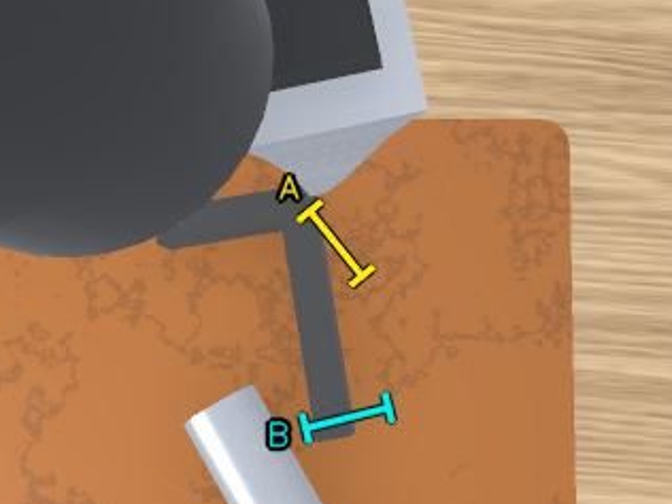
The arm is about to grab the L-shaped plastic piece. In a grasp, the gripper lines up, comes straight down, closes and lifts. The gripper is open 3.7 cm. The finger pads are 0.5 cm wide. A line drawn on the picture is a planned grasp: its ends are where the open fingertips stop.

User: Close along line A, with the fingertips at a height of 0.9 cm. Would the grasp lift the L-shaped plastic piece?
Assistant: No.
